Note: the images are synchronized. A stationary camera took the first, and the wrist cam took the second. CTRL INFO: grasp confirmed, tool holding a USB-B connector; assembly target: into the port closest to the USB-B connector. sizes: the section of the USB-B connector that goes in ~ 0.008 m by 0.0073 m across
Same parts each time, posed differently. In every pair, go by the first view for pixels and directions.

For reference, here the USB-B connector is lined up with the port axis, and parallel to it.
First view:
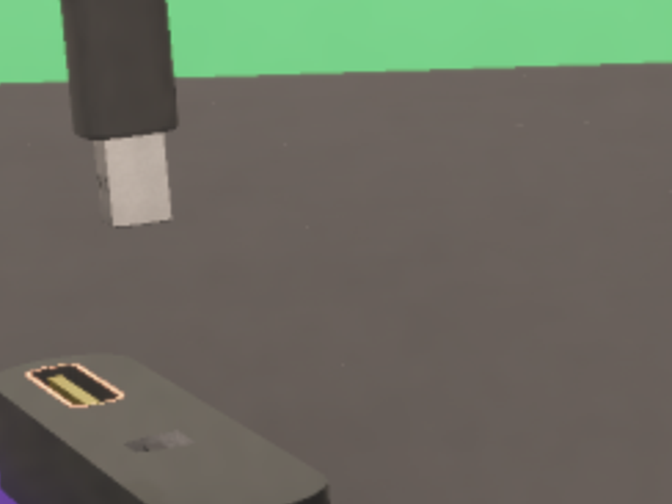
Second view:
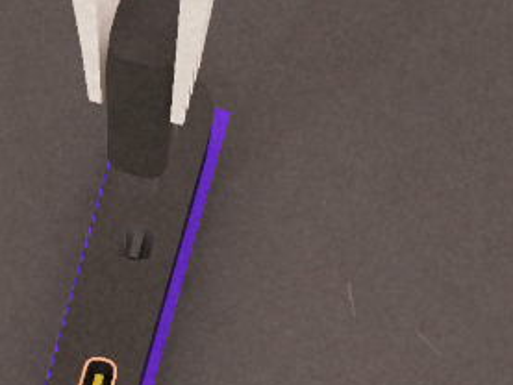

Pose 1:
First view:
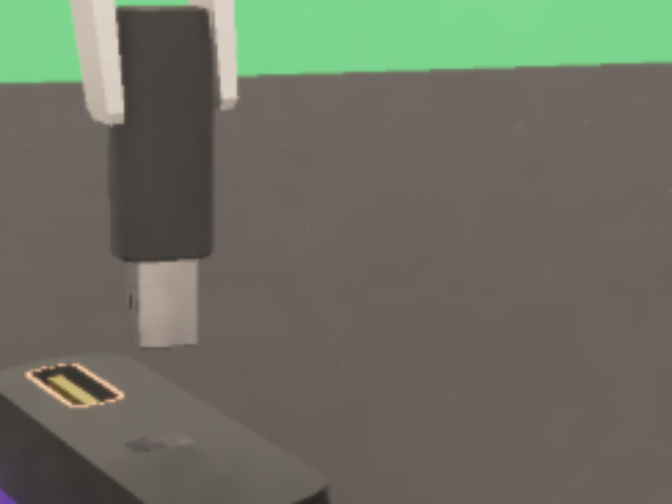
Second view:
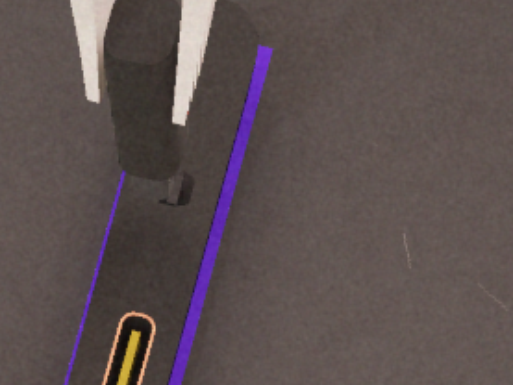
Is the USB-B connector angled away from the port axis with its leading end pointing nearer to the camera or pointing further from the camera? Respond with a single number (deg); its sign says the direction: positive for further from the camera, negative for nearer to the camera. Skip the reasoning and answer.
-1

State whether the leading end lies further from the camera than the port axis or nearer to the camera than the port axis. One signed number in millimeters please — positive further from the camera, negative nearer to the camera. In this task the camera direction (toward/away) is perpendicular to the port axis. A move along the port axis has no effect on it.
6.7

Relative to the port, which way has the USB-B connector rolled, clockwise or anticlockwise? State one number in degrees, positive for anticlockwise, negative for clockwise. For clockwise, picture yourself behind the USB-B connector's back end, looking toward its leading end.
-1

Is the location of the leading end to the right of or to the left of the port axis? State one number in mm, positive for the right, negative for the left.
1.7

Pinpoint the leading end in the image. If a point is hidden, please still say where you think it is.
(161, 343)

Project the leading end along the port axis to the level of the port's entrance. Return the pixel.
(170, 429)

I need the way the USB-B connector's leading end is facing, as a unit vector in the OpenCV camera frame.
[-0.01, 1.00, 0.05]

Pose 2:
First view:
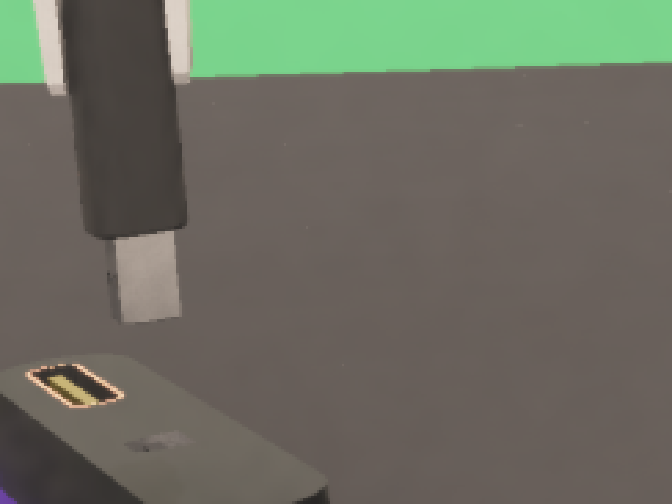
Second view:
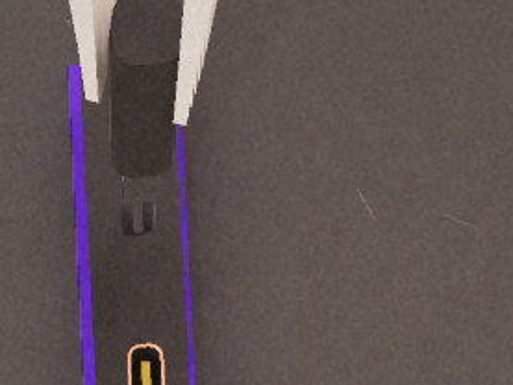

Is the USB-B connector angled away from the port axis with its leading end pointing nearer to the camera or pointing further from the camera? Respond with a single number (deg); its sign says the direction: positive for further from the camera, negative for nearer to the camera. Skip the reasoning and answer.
0

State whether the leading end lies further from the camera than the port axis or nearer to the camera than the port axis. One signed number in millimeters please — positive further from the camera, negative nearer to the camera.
0.1

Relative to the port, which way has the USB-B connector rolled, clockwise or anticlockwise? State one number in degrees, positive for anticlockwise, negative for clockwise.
0

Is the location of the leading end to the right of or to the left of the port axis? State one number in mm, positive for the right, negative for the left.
0.0

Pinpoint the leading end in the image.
(145, 317)

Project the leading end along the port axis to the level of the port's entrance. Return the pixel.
(157, 442)

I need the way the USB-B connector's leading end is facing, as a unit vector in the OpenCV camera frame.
[0.07, 0.99, 0.10]

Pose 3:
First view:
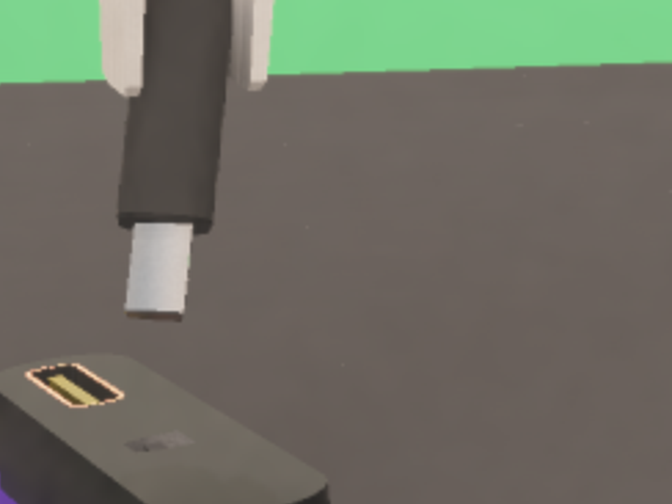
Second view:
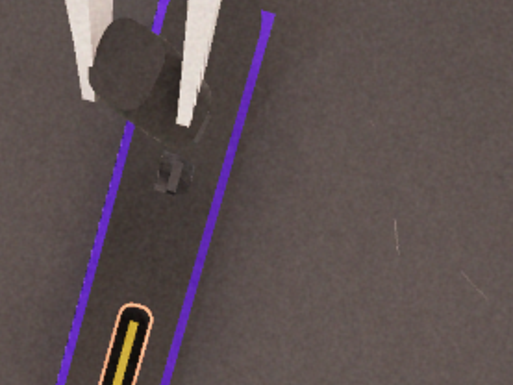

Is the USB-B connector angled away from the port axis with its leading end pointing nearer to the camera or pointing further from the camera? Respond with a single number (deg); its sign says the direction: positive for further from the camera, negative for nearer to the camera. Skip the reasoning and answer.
-19

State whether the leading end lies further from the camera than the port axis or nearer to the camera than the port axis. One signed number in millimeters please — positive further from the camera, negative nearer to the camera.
-4.3

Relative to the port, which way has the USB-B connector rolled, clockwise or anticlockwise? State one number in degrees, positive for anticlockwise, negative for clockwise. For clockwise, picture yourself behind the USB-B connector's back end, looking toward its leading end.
-17

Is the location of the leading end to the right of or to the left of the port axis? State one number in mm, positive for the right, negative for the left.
1.2

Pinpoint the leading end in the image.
(154, 316)

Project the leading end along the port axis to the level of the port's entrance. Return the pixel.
(167, 448)

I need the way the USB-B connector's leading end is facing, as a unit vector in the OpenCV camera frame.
[-0.03, 0.96, -0.26]

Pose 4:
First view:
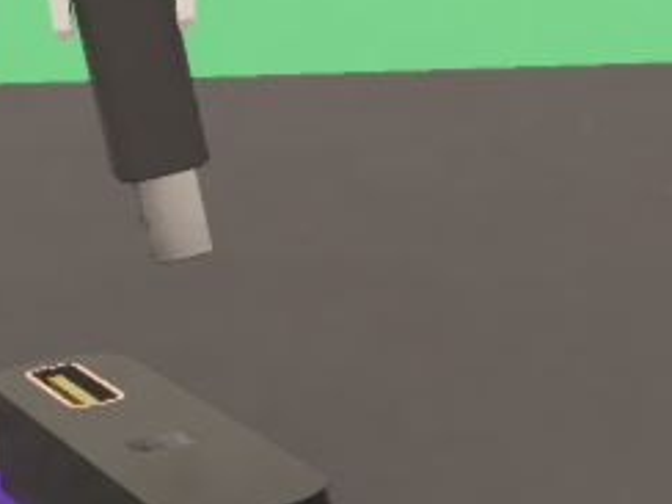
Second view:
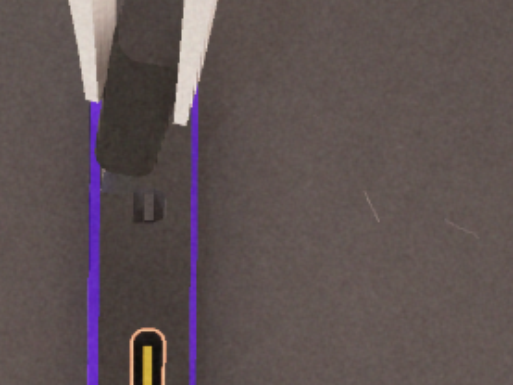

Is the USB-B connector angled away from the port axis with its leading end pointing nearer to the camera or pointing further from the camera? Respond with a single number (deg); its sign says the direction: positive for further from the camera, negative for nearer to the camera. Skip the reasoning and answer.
2

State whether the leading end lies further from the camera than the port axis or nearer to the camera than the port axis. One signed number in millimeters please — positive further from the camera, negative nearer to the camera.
7.1

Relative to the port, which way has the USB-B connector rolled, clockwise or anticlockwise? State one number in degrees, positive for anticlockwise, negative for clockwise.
-6

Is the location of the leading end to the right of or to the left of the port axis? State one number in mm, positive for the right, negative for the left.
5.3

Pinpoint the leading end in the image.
(180, 254)

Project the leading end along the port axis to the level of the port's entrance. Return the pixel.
(197, 424)

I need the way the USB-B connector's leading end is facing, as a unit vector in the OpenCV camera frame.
[0.17, 0.97, 0.16]
